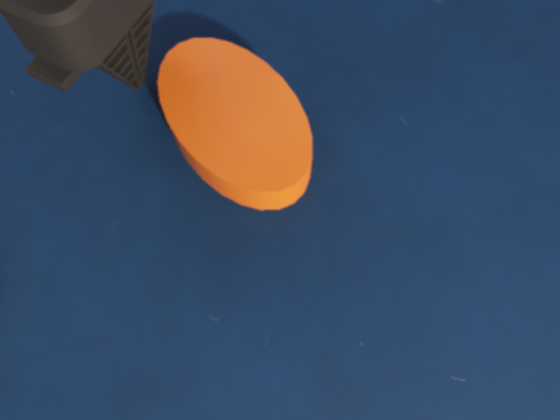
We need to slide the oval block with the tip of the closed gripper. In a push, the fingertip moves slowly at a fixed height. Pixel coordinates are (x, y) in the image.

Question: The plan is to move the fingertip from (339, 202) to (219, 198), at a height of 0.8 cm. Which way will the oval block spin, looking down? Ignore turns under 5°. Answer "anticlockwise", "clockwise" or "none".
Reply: clockwise

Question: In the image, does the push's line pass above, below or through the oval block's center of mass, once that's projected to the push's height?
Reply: Below it

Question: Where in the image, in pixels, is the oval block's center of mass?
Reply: (234, 120)

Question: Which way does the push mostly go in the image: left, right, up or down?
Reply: left
